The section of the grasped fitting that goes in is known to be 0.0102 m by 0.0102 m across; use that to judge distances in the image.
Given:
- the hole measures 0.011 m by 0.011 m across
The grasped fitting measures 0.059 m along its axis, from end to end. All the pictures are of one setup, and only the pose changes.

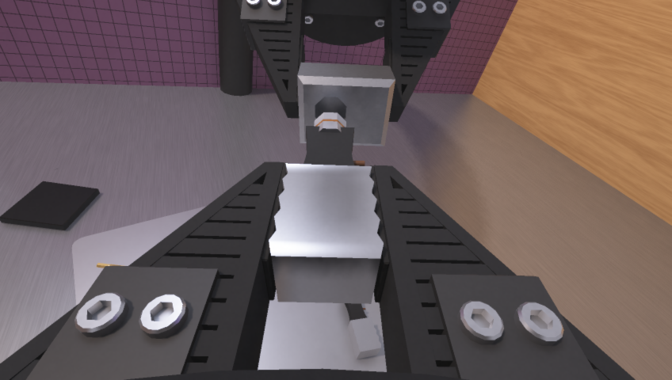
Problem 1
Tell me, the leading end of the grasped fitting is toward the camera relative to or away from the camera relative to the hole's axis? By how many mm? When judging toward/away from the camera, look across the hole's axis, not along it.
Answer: 0.0 mm

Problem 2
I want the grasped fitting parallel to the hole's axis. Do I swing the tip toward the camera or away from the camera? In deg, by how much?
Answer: 0°

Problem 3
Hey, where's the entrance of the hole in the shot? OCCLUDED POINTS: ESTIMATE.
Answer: (330, 111)

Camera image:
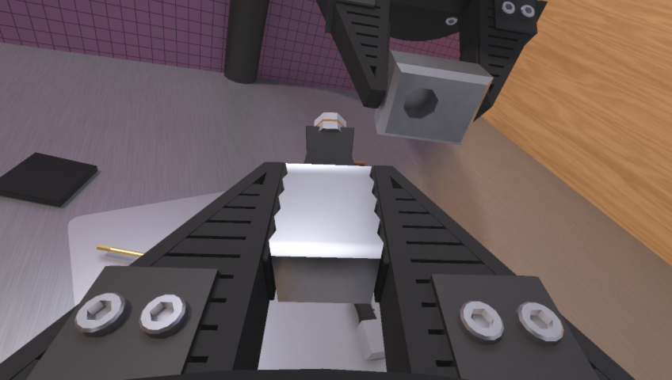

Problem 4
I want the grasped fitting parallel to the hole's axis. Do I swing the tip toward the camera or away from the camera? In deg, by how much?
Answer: 0°

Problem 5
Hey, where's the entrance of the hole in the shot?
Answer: (420, 104)

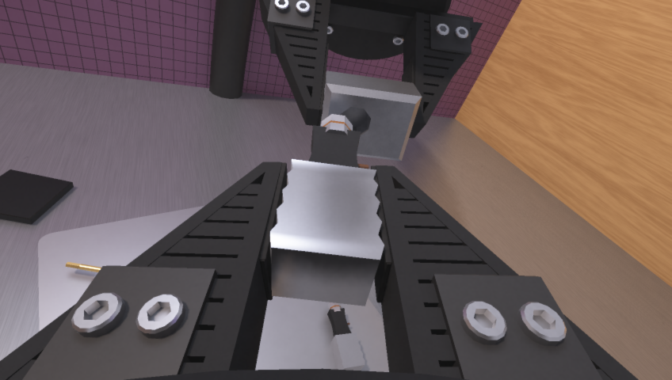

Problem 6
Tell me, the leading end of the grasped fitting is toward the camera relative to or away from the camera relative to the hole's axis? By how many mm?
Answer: toward, 2.2 mm

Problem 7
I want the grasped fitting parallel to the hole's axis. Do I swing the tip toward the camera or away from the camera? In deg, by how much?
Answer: 0°

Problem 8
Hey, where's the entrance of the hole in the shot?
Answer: (354, 122)
